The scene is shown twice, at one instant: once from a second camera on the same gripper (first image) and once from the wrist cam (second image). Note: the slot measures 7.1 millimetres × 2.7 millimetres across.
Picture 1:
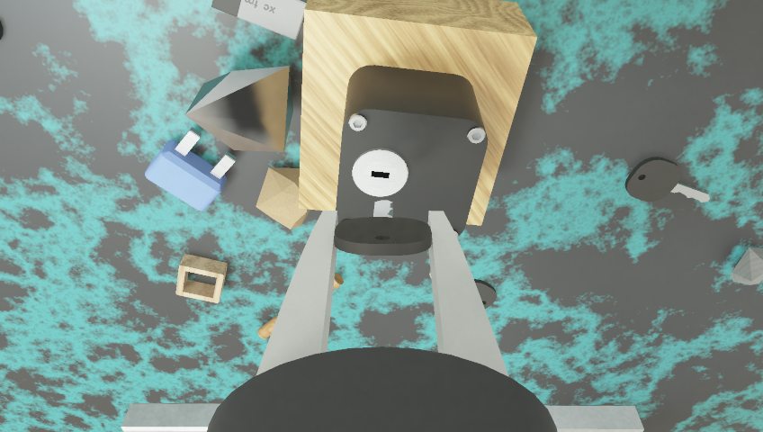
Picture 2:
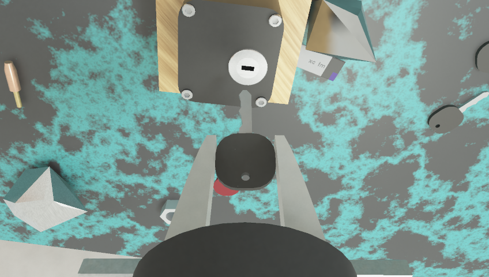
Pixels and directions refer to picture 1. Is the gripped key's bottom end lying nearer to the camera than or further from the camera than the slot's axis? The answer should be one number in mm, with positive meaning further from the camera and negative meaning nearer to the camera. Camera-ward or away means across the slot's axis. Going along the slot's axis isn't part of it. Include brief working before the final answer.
Picture 1: leading end at [384, 203], slot at [380, 174]
Picture 2: leading end at [244, 91], slot at [247, 68]
Let g be the gap along the axis, d the offset away from picture 1's camera, and s the offset to the right in picture 1
s ≈ 1.6 mm
In picture 1 it looks 10.1 mm out along the axis: 0.56 g + 0.83 d - 0.01 s = 10.1
In picture 2 it looks 11.5 mm out along the axis: 0.45 g - 0.89 d - 0.01 s = 11.5
Solving: g = 21.3 mm, d = -2.2 mm
Answer: -2.2
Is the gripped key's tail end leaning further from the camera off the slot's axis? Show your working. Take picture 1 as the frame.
If it were straight, the gripped key would be seen about 37° from end-on
It's seen about 13° from end-on
Its tail end leans 37 - 13 = 24° nearer to the camera, so its leading end points further from the camera
Answer: No
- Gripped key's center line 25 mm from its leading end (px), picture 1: [383, 221]
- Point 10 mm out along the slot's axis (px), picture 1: [380, 189]
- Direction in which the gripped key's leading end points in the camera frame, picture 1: [0.02, -0.25, 0.97]
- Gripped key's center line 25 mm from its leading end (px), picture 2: [245, 134]
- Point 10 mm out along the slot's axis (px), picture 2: [247, 76]
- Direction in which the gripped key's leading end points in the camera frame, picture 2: [-0.01, -0.88, 0.47]
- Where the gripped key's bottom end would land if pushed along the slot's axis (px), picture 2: [244, 71]
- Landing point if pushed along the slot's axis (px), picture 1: [384, 170]
